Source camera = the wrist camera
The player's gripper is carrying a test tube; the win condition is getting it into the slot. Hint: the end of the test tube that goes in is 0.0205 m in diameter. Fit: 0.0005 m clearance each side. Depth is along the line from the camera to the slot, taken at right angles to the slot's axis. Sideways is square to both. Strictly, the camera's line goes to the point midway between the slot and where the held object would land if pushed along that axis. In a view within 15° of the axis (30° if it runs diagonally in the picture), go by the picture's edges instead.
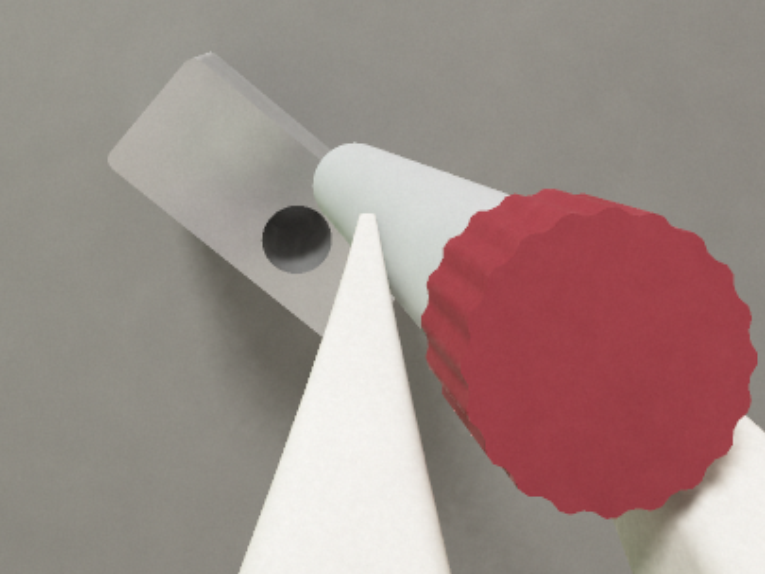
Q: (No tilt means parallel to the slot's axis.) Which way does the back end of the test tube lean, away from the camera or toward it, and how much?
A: Toward the camera, 4 degrees.
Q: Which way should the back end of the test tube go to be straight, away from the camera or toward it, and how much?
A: Away from the camera, 4 degrees.
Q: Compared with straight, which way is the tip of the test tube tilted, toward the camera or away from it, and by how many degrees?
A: Away from the camera, 4°
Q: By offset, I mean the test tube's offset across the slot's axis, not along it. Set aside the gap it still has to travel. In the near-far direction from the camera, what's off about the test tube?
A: It's too near the camera.
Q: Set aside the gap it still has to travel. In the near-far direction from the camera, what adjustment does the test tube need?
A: Move it farther from the camera.
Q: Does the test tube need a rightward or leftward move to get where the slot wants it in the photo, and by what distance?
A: Leftward, 19.8 mm
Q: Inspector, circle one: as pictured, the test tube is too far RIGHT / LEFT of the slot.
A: Right
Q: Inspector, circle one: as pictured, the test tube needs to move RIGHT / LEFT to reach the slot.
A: Left
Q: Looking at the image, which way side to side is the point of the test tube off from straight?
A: Left
